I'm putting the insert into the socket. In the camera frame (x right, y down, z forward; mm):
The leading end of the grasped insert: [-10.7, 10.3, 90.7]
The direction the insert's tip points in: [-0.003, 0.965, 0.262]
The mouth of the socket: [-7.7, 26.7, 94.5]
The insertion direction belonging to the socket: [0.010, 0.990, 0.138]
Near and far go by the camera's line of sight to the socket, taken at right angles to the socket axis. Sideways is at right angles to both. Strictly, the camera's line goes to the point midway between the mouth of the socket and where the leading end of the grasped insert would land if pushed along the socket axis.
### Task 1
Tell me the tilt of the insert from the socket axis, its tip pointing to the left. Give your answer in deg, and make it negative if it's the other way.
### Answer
0
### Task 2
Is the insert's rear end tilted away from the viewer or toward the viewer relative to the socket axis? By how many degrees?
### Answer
7° toward
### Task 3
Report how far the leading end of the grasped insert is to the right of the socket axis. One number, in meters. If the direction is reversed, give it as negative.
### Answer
-0.003
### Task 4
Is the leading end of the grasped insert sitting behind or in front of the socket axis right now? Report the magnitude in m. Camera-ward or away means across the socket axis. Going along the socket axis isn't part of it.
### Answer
0.001 m in front
